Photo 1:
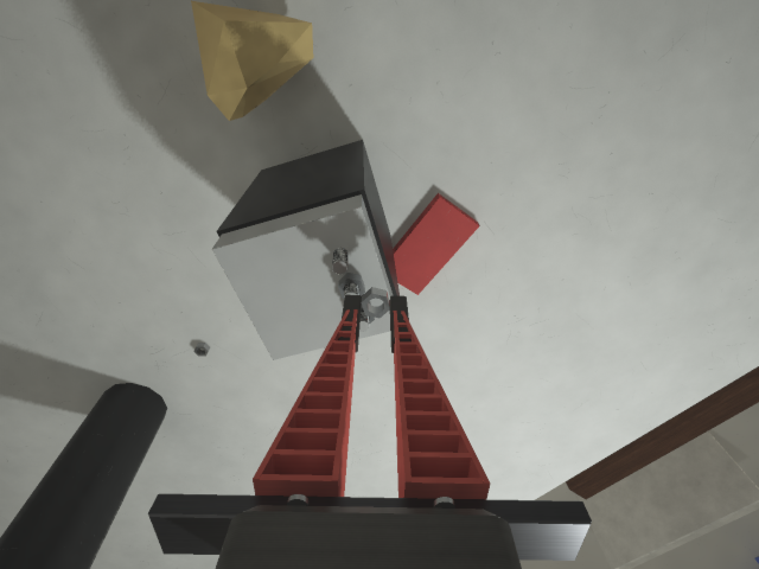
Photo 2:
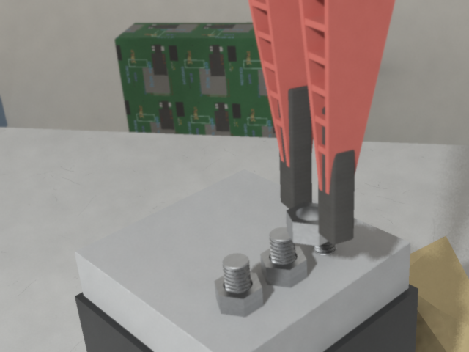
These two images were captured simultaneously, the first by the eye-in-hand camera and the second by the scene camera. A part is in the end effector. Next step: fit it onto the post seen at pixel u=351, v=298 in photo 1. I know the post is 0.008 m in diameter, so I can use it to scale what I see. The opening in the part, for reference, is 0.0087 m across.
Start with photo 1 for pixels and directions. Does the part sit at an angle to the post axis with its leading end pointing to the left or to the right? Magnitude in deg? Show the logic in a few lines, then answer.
Leading end at [376, 299]
10 mm back along its center line: [375, 309]
If it were straight, that would be at [376, 310]
The difference has a component of 0.9 px to the left
At about 2.07 px/mm, that's 0.9 / 2.07 = 0.4 mm
Its tail end leans asin(0.4 / 10) = 2° that way, so its leading end points to the right
=> right, 2°

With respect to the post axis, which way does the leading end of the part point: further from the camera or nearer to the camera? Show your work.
Leading end at [376, 299]
10 mm back along its center line: [375, 309]
If it were straight, that would be at [376, 310]
The difference has a component of 0.9 px nearer to the camera
At about 1.71 px/mm, that's 0.9 / 1.71 = 0.5 mm
Its tail end leans asin(0.5 / 10) = 3° that way, so its leading end points further from the camera
=> further

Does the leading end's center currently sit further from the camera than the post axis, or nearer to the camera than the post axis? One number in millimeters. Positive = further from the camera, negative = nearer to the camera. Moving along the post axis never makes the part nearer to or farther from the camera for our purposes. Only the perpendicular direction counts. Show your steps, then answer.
Photo 1: leading end at [376, 299], post at [351, 298]
Photo 2: leading end at [311, 234], post at [281, 233]
Let g be the gap along the axis, d the offset away from photo 1's camera, and s the offset to the right in photo 1
s ≈ 12.6 mm
In photo 1 it looks 0.0 mm out along the axis: 0.54 g + 0.84 d - 0.05 s = 0.0
In photo 2 it looks -0.6 mm out along the axis: 0.84 g - 0.25 d - 0.48 s = -0.6
Solving: g = 5.6 mm, d = -2.9 mm
=> -2.9

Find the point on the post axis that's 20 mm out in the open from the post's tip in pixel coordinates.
[350, 321]

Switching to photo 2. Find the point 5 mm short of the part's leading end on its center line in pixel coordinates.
[311, 218]

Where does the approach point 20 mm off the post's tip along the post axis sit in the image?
[278, 175]

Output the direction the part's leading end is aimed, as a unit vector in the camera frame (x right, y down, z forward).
[0.05, 0.91, 0.41]

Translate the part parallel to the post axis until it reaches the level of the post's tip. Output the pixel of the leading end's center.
[311, 250]

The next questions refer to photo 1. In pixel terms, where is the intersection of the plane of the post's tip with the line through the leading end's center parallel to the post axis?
[375, 293]

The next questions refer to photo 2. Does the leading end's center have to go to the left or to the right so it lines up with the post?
left
